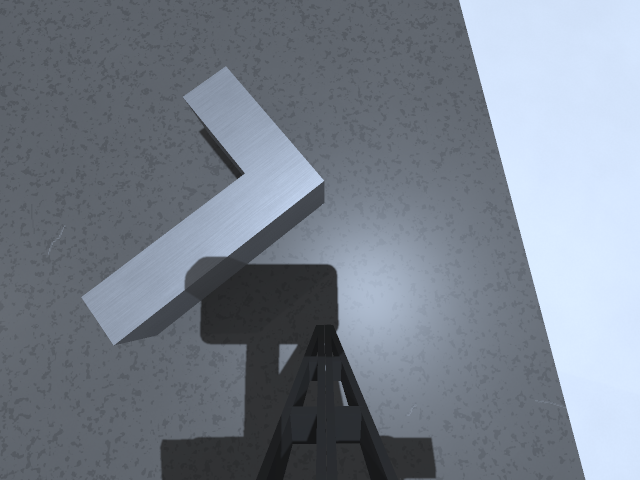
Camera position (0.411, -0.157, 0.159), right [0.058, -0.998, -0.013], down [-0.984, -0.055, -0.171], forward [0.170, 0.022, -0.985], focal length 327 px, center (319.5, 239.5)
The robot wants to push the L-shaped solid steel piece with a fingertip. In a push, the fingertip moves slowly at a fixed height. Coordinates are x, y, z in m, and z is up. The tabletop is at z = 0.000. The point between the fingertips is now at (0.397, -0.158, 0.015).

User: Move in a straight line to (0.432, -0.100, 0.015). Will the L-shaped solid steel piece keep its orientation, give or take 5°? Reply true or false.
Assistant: false
